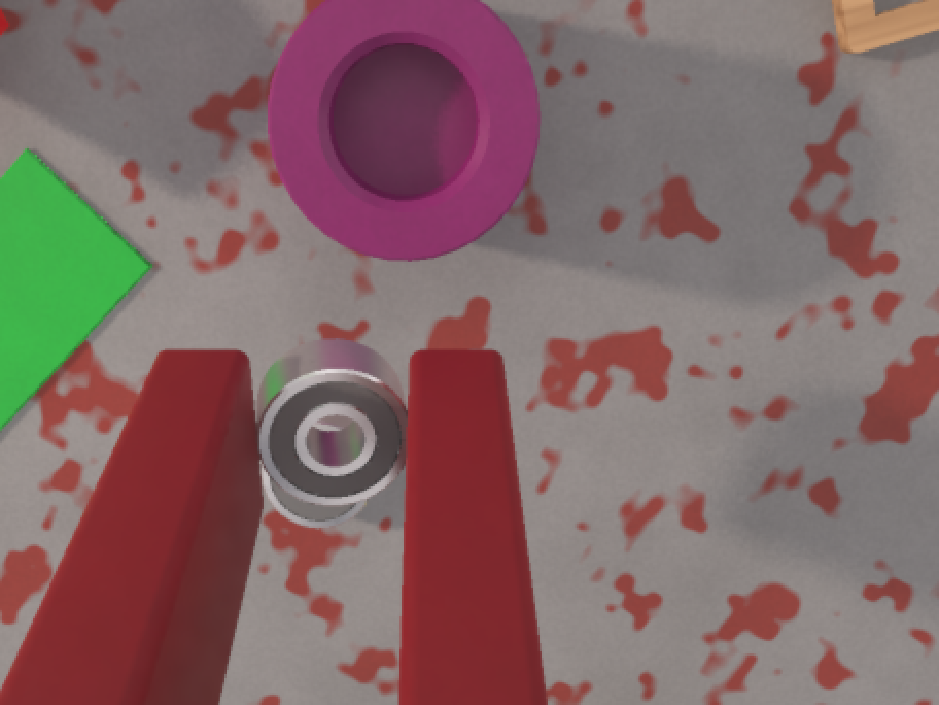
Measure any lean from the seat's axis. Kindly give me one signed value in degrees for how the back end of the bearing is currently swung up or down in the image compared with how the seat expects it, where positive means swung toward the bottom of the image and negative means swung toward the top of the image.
+11°
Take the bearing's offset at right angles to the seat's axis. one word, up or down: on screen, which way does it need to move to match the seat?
up
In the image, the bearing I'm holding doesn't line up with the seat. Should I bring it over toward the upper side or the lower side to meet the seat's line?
upper
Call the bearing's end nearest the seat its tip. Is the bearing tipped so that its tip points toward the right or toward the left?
Its tip points toward the left.
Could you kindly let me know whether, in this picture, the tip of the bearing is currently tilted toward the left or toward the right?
The tip is tilted toward the left.
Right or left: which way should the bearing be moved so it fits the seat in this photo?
right
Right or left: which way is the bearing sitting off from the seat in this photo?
left
